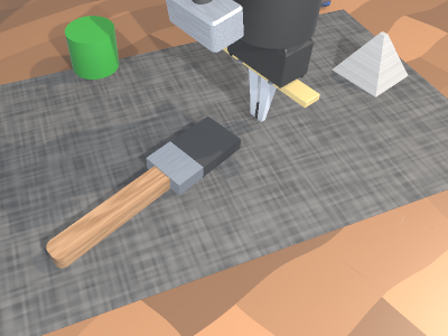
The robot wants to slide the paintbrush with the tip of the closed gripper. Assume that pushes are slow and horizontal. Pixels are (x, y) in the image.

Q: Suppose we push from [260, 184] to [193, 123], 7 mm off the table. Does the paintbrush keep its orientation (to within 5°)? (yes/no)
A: no
